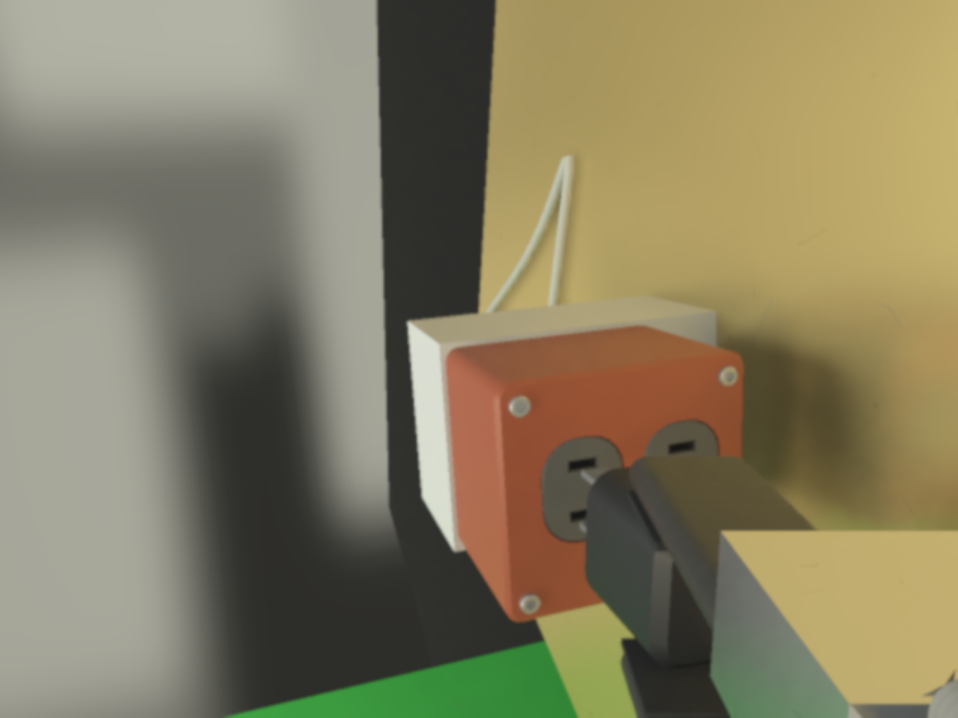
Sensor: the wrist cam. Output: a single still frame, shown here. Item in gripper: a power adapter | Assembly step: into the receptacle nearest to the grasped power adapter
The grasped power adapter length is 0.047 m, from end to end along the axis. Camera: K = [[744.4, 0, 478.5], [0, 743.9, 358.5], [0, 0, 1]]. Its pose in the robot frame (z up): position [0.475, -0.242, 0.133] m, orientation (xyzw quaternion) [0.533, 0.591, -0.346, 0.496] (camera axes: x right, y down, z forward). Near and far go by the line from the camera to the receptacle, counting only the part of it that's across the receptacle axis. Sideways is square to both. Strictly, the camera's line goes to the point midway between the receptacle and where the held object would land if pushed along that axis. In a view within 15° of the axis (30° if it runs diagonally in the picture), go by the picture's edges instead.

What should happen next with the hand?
Roll the power adapter 4° counterclockwise, as seen from its back end. Then guide it straight in.

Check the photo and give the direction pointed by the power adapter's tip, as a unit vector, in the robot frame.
[0.00, -1.00, 0.00]

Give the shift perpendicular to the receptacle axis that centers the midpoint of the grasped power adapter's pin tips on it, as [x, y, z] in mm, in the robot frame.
[-0.1, 0.0, 0.1]

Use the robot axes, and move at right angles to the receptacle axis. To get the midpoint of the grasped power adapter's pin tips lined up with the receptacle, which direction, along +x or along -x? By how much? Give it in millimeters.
0 mm
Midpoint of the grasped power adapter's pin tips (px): (592, 497)
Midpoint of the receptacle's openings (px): (583, 489)
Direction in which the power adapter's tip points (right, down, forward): [-0.29, -0.19, 0.94]
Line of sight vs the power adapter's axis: 33°
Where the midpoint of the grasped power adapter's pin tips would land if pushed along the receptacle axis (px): (584, 490)
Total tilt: 0°
